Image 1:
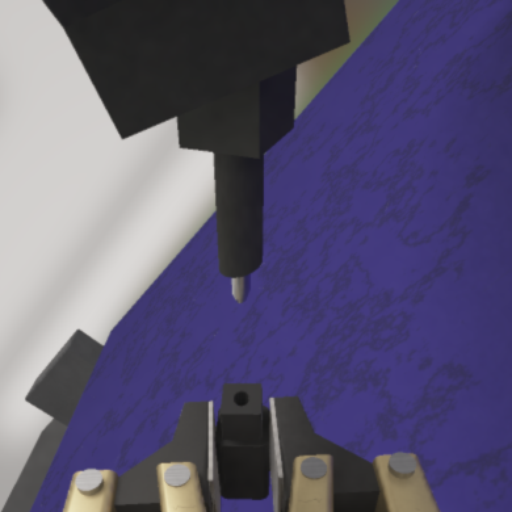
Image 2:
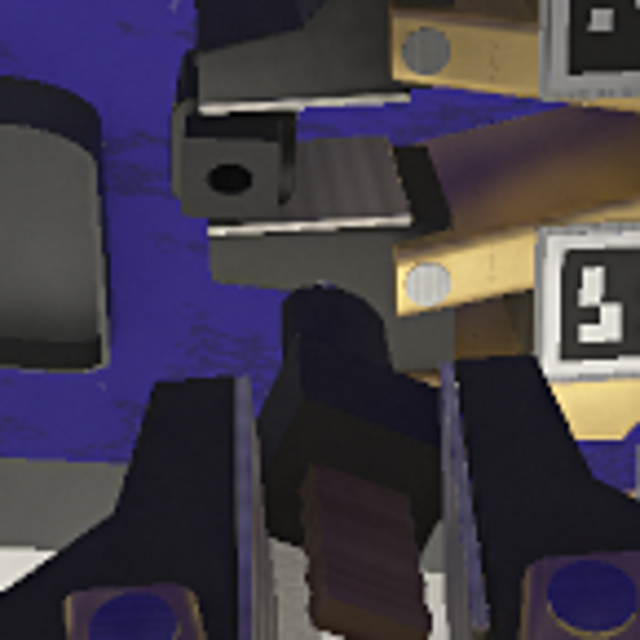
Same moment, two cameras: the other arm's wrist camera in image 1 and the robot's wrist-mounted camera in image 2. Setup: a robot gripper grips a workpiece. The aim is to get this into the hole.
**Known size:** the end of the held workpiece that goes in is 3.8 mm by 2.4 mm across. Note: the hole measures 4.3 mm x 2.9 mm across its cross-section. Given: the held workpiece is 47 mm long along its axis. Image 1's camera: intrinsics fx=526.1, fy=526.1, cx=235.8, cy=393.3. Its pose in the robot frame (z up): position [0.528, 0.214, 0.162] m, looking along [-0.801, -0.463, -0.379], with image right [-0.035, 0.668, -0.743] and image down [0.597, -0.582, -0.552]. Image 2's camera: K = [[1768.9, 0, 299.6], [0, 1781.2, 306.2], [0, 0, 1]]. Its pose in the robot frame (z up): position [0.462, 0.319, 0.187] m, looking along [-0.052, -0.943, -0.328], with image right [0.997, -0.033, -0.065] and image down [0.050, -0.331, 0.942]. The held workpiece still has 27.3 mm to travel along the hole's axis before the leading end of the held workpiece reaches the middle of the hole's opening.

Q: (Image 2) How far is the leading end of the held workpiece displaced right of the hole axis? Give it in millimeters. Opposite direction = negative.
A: 8.8
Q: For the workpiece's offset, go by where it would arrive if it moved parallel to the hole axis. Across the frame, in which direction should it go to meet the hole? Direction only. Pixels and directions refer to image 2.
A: left
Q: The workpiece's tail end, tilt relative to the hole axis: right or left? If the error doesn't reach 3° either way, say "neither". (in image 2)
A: neither
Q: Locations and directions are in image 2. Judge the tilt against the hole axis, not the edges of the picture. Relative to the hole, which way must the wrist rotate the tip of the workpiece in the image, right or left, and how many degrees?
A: Right, 2 degrees
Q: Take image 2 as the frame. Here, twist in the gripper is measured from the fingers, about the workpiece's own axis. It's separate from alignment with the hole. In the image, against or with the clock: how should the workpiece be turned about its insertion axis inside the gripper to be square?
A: against the clock
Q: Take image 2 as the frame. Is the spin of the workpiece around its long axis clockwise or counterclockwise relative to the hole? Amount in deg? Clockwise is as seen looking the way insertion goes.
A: Clockwise, 21°
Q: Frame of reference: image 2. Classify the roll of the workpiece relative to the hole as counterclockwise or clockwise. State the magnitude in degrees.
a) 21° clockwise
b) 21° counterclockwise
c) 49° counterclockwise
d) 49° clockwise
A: a
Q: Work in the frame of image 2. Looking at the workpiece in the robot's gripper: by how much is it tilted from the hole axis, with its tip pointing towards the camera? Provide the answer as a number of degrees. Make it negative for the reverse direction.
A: -1
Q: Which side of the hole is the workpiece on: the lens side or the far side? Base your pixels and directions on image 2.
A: the lens side
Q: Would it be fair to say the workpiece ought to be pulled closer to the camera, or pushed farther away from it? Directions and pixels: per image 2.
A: pushed
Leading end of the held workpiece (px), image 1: (241, 299)
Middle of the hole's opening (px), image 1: (241, 398)
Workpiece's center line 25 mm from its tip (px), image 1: (238, 116)
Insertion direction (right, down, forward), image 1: [0.04, 0.76, 0.65]
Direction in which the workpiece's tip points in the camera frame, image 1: [0.02, 0.74, 0.68]
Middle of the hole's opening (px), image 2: (230, 179)
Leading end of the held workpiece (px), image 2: (328, 291)
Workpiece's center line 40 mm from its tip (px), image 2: (363, 562)
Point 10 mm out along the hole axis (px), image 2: (226, 220)
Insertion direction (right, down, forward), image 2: [0.00, -0.42, 0.91]
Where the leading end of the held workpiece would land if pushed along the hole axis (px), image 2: (323, 169)
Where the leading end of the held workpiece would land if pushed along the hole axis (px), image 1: (247, 429)
